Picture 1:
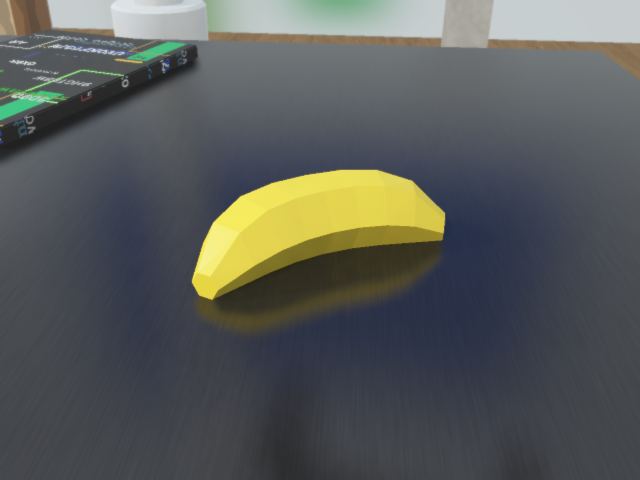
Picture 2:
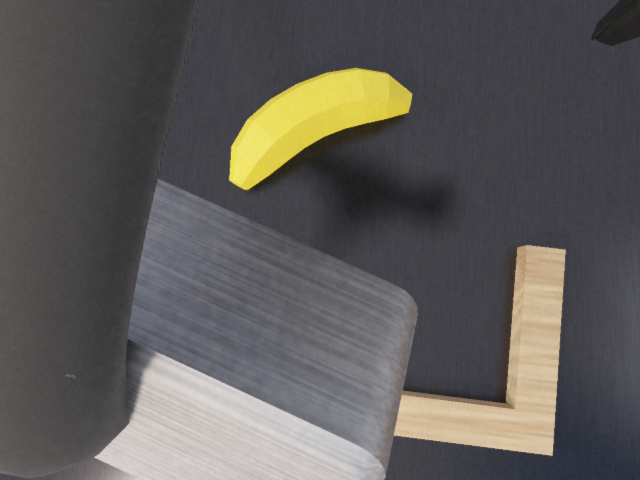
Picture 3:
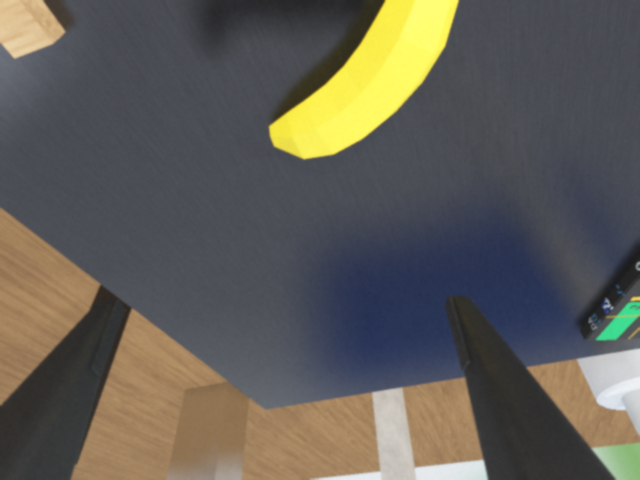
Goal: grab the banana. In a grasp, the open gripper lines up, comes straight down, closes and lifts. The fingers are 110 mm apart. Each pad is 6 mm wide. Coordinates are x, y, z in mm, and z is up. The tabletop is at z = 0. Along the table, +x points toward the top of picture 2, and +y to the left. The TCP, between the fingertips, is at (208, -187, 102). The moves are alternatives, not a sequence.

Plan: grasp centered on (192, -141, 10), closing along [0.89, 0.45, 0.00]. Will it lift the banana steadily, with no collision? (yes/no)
yes

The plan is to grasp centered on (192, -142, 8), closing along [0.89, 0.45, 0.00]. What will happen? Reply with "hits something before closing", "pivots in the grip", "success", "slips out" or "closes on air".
success

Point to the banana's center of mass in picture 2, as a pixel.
(313, 116)

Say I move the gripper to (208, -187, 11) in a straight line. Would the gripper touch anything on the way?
No
